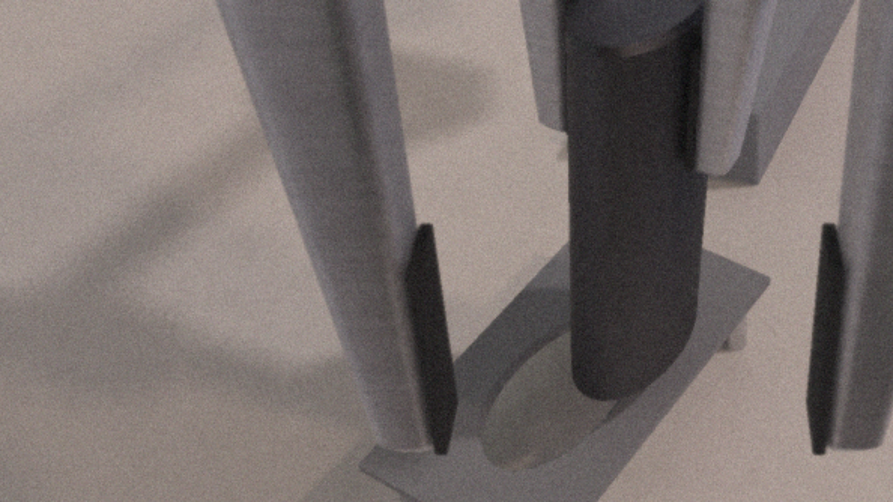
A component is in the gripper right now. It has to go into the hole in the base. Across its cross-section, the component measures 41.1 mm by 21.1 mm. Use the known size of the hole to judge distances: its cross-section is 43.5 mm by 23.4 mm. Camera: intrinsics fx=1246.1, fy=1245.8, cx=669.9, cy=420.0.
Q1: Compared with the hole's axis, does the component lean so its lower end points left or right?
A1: left
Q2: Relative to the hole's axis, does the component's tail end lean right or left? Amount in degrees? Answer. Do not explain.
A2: right, 6 degrees
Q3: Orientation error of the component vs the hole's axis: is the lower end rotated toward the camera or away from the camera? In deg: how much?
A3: toward, 6 degrees
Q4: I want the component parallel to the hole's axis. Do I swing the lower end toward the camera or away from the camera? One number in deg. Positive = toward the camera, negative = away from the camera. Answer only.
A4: -6
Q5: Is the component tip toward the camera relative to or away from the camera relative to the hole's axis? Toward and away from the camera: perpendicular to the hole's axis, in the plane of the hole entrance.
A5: away
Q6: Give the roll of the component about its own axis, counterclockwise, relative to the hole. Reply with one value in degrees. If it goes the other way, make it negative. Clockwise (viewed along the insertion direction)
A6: 10
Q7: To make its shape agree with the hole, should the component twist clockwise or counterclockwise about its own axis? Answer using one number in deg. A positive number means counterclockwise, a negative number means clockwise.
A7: -10
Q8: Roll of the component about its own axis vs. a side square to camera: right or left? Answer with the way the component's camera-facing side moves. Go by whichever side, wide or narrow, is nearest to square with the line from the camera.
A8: left
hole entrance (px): [559, 388]
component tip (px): [635, 338]
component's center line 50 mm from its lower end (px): [643, 129]
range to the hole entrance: 25.7 cm
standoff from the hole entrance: 6.2 mm
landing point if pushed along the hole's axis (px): [637, 357]
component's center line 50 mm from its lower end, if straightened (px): [615, 151]
